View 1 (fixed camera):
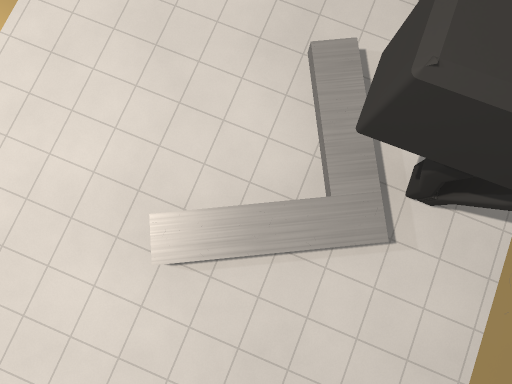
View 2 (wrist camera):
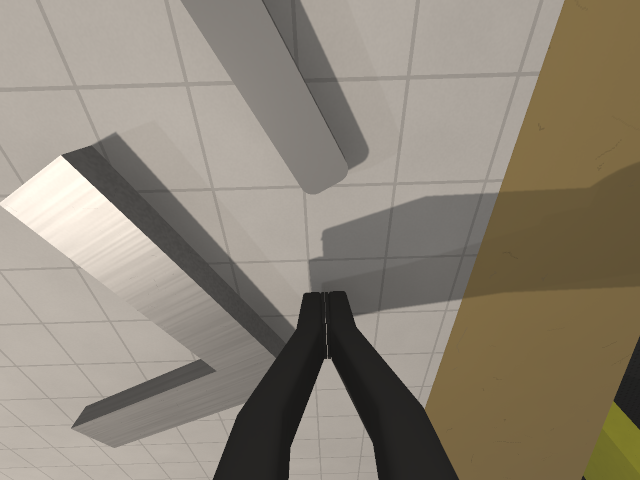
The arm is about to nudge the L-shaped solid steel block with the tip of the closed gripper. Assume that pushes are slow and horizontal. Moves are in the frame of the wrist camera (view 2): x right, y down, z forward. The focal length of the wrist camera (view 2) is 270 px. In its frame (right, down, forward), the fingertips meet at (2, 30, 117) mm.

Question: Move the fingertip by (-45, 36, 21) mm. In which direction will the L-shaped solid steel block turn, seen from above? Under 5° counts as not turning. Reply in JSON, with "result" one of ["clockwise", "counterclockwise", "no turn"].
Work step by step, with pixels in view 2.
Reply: The push goes from (325, 310) to (236, 369).
In view 2, it goes mostly left.
The center of mass is at (177, 356).
The push's line passes below the center of mass.
Pushing left, below the center of mass, turns it clockwise.
Answer: {"result": "clockwise"}
